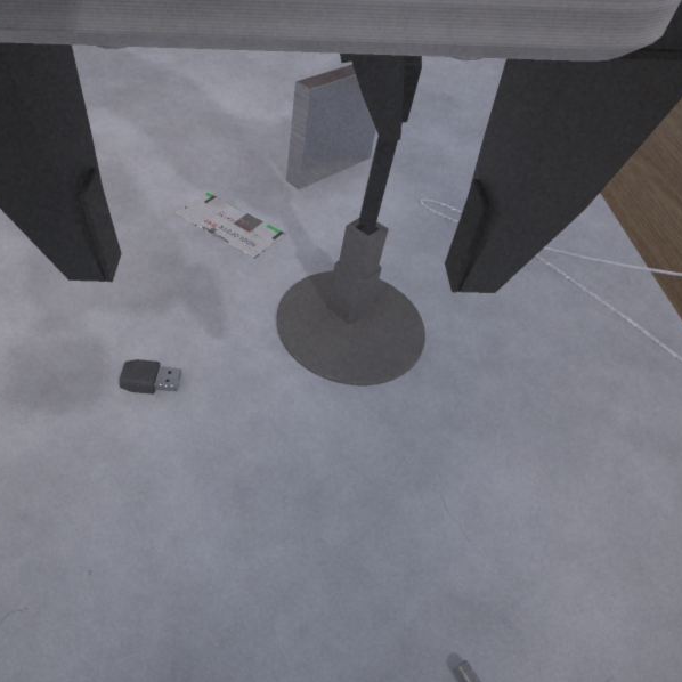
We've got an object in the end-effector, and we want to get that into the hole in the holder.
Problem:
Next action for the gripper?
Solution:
Turn the object 34 degrees clockwise, as seen from its top. Move the object 0.7 mm right and 1.2 mm away from the camera. Then guide it straight in.
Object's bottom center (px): (367, 220)
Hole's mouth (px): (367, 227)
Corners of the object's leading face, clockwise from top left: (360, 214), (375, 217), (374, 226), (359, 223)
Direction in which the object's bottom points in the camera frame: [-0.10, 0.74, 0.67]
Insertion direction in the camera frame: [-0.08, 0.72, 0.68]
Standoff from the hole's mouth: 5.7 mm
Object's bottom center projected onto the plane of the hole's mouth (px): (365, 228)
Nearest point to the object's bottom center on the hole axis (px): (369, 219)
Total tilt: 2 degrees
